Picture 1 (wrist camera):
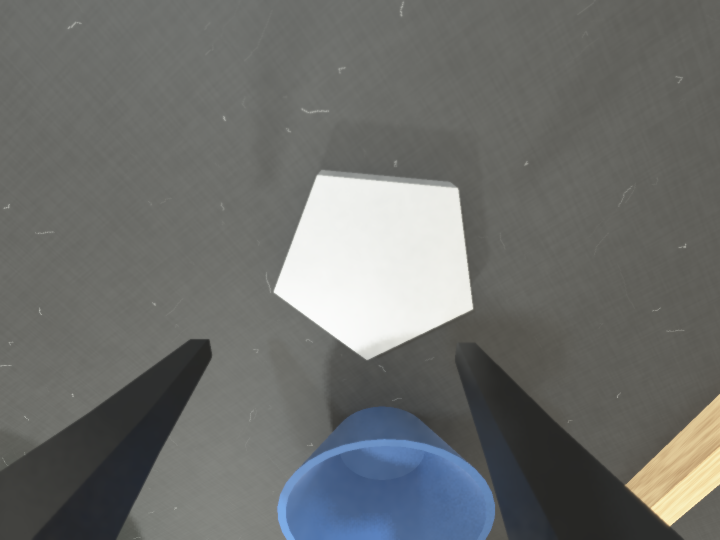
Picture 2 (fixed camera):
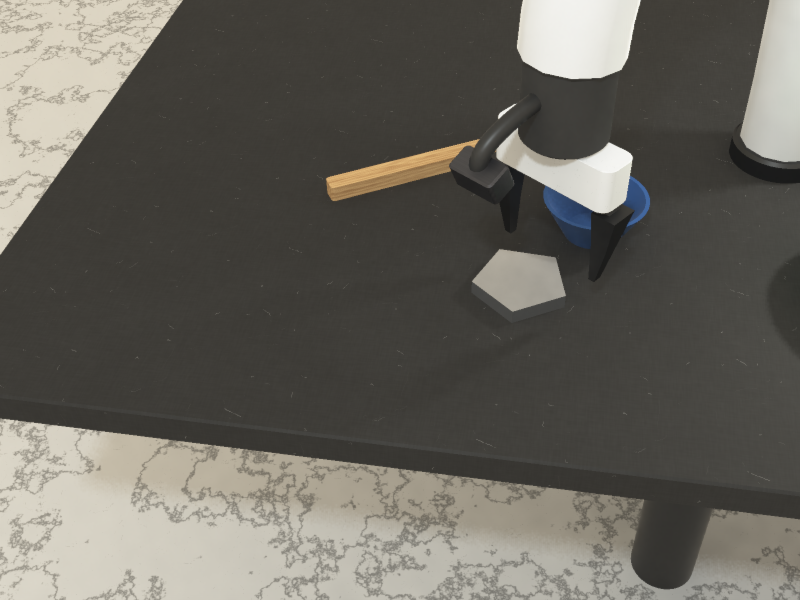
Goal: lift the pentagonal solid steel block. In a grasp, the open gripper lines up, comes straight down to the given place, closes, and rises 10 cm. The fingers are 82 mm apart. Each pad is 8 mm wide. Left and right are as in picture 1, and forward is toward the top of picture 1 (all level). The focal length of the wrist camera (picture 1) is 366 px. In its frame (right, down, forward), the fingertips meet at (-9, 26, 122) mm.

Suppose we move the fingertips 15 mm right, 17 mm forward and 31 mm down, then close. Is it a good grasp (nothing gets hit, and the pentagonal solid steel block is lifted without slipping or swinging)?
Yes

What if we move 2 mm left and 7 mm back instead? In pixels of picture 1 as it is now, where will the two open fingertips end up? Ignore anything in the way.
(207, 363) and (447, 367)

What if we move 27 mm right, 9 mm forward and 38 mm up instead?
(257, 412) and (617, 418)

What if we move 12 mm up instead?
(195, 370) and (464, 374)

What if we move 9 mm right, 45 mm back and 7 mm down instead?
(257, 431) and (462, 434)

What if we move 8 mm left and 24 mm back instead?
(199, 403) and (426, 406)
